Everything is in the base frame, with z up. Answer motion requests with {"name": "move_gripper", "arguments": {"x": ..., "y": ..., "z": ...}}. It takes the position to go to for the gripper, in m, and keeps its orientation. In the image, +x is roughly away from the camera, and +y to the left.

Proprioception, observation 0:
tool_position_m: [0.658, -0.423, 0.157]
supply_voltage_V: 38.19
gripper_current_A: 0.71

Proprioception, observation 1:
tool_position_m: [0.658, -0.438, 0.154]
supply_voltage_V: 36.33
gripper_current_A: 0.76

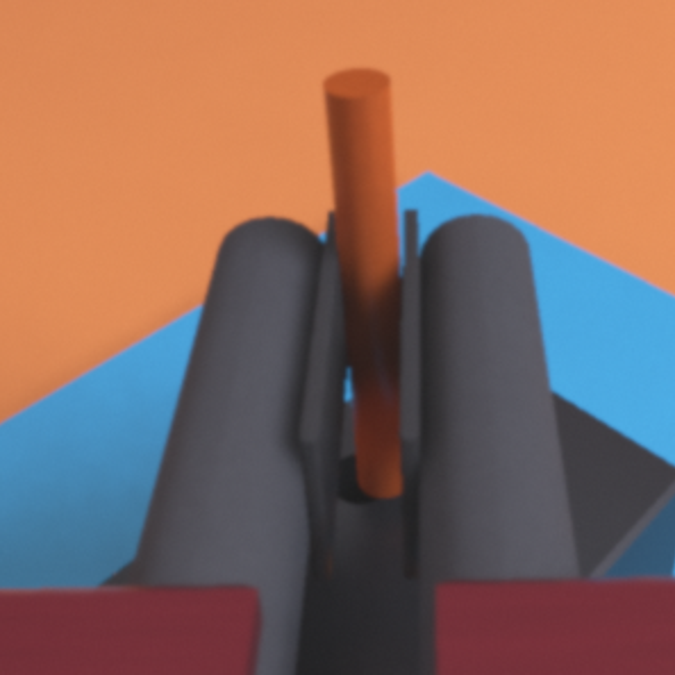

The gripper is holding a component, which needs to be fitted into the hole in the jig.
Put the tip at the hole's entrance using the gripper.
{"name": "move_gripper", "arguments": {"x": 0.660, "y": -0.436, "z": 0.152}}

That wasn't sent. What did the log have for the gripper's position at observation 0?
[0.658, -0.423, 0.157]
